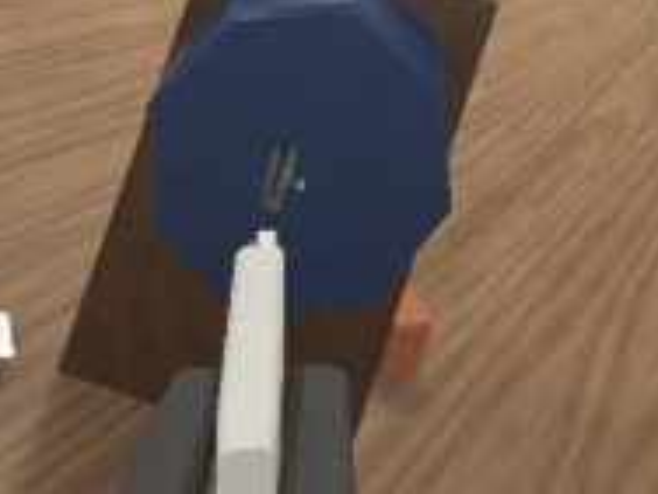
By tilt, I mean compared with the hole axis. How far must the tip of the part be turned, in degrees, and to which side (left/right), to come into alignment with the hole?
5 degrees, right

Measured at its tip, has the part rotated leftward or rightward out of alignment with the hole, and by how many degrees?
Leftward, 5°

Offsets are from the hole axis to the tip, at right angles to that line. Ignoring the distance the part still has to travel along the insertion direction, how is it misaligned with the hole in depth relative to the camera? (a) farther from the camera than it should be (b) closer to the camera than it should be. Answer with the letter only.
b

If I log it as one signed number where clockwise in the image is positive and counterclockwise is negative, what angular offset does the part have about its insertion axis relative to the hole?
-19°

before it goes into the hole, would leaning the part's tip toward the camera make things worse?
no

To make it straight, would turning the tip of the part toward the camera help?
Yes

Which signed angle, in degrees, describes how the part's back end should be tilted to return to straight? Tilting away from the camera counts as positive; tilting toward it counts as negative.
+3°
